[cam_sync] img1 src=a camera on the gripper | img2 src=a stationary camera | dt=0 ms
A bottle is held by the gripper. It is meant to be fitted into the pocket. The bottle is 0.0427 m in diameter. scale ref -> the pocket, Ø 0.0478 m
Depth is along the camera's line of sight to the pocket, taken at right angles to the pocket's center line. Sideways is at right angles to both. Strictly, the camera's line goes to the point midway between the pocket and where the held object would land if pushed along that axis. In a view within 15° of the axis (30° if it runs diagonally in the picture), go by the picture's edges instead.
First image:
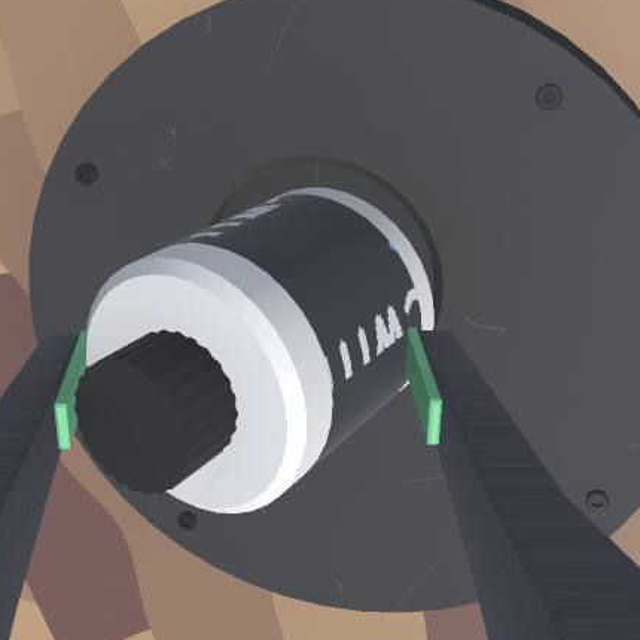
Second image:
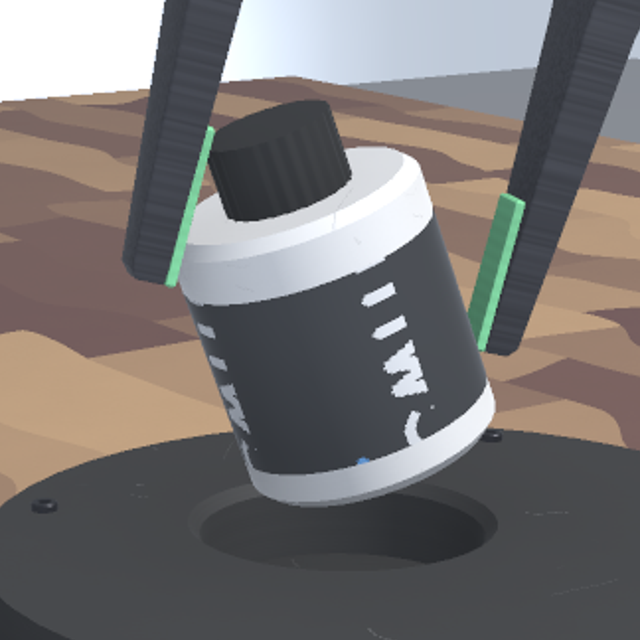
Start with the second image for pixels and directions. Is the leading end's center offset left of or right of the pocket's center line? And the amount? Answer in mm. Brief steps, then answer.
Leading end at (376, 450), pocket at (342, 520)
Gap along the axis ≈ 11.0 mm
Pushed straight in, it lands at (375, 513)
Its miss has a component of 32.5 px right
Scale that way ≈ 5.96 px/mm
Offset = 32.5 / 5.96 = 5.5 mm
Final answer: right, 5.5 mm
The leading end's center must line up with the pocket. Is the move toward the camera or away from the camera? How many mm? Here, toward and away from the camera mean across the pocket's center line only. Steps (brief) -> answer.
The second image: leading end at (376, 450), pocket at (342, 520)
The first image: leading end at (334, 296), pocket at (312, 282)
Let g be the gap along the axis, d the offset away from the second image's camera, and s the offset to the right in the second image
s ≈ 5.4 mm
In the second image it looks 11.8 mm out along the axis: 0.95 g + 0.31 d = 11.8
In the first image it looks 0.2 mm out along the axis: 0.42 g - 0.9 d - 0.12 s = 0.2
Solving: g = 11.0 mm, d = 4.2 mm
Final answer: toward, 4.2 mm
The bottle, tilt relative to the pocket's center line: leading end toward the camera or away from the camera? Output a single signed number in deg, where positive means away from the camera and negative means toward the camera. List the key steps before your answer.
If it were straight, the bottle would be seen about 74° from end-on
It's seen about 68° from end-on
Its tail end leans 74 - 68 = 6° toward the camera, so its leading end points away from the camera
Final answer: 6
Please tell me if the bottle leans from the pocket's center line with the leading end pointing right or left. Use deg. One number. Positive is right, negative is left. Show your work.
Leading end at (376, 450)
50 mm back along its center line: (282, 175)
If it were straight, that would be at (381, 153)
The difference has a component of 98.6 px left
At about 6.22 px/mm, that's 98.6 / 6.22 = 15.9 mm
Its tail end leans asin(15.9 / 50) = 19° that way, so its leading end points right
Final answer: 19
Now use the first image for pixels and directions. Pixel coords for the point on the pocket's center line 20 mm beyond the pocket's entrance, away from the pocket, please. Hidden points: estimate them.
(289, 323)
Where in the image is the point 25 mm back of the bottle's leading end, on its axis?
(259, 344)
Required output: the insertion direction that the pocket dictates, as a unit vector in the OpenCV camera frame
[0.24, -0.40, 0.88]
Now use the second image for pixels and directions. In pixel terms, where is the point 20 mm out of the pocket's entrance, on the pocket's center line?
(344, 404)
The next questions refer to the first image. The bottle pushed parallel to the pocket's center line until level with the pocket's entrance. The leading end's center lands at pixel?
(344, 275)
